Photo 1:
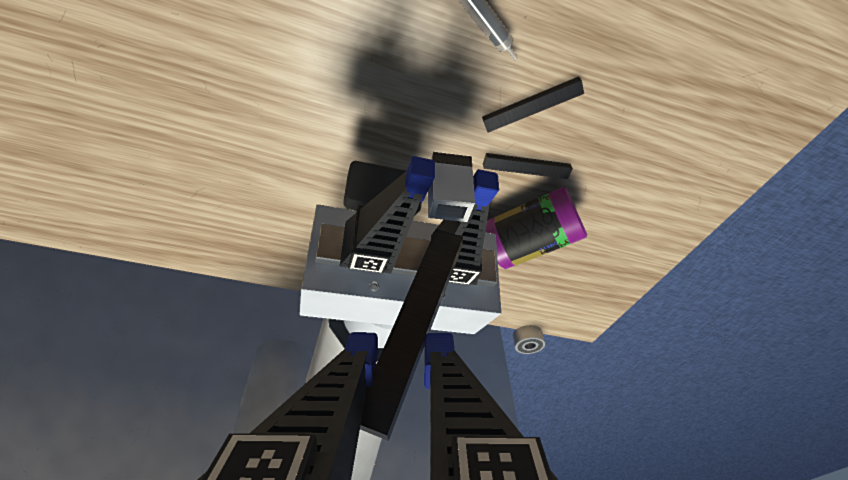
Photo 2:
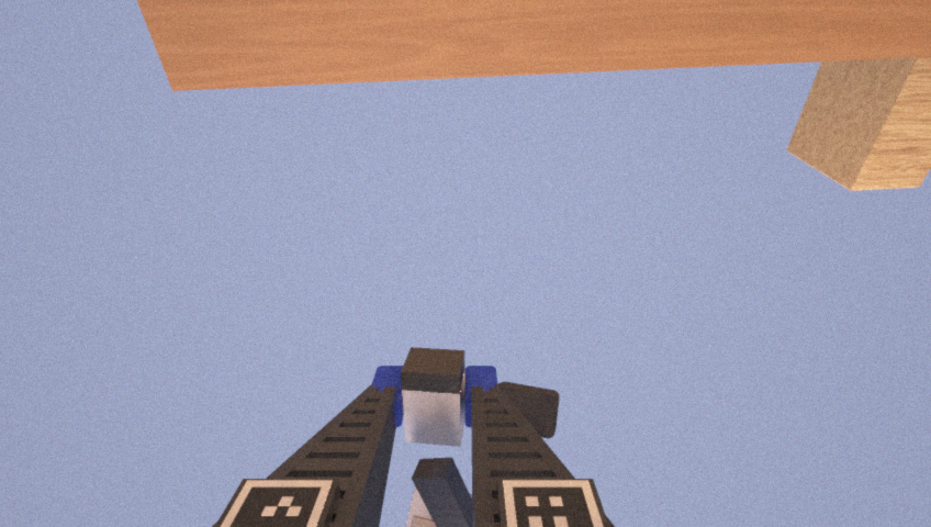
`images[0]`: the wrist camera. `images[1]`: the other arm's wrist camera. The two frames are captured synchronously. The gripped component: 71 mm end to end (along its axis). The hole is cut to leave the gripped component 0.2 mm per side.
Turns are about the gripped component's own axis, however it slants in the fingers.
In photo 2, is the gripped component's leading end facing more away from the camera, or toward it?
Toward

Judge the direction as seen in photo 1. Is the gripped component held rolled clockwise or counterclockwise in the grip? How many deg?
Clockwise, 1°

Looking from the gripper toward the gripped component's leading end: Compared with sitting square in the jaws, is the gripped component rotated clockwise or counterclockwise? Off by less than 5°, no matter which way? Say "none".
none
